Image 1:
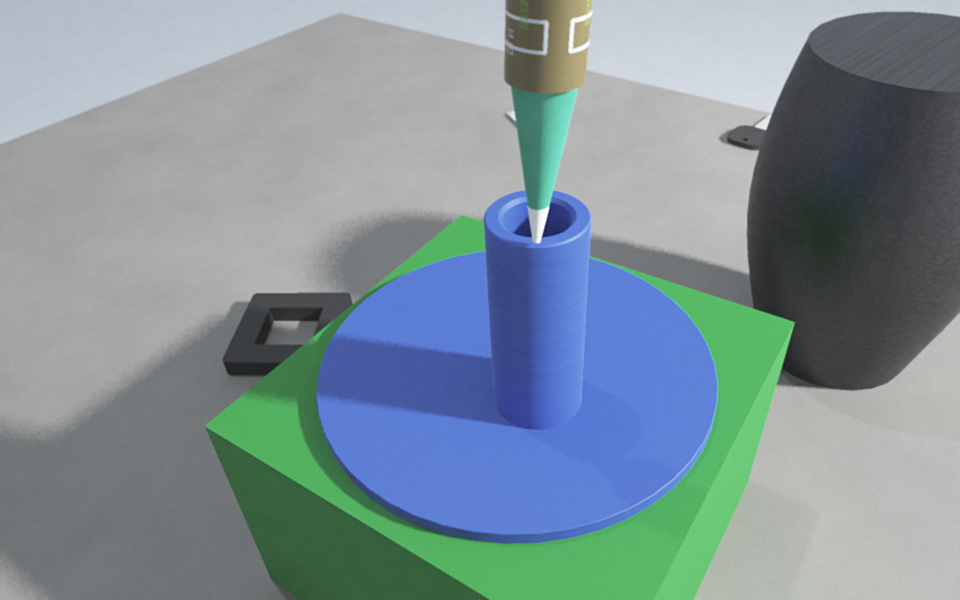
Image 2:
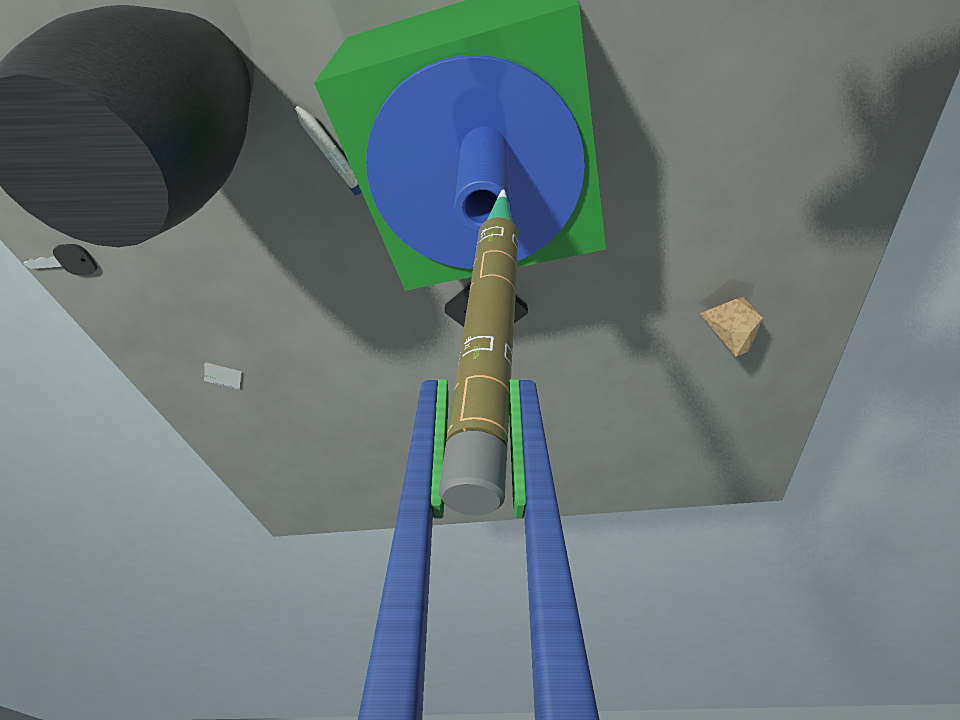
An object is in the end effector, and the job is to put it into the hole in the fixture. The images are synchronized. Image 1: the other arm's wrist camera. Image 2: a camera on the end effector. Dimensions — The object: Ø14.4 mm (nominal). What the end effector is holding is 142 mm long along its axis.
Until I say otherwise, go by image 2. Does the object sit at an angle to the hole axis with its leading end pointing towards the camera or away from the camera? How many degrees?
0°
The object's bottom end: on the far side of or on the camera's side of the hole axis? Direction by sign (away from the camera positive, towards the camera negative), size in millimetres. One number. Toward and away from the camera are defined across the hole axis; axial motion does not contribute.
-7.9
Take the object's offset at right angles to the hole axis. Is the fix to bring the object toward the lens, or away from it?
Away from the lens, 7.9 mm.
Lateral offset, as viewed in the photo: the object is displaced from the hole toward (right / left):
Right
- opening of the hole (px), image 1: (537, 215)
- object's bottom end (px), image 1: (536, 241)
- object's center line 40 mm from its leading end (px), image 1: (546, 42)
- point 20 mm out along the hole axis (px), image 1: (536, 130)
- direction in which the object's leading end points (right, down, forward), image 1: [0.00, 0.80, 0.60]
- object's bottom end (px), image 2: (503, 191)
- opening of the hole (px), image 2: (482, 208)
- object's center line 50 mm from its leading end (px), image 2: (495, 260)
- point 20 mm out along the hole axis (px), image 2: (481, 233)
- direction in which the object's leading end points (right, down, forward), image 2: [0.08, -0.70, 0.71]
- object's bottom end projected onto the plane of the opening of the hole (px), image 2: (503, 189)
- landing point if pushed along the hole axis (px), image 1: (536, 246)
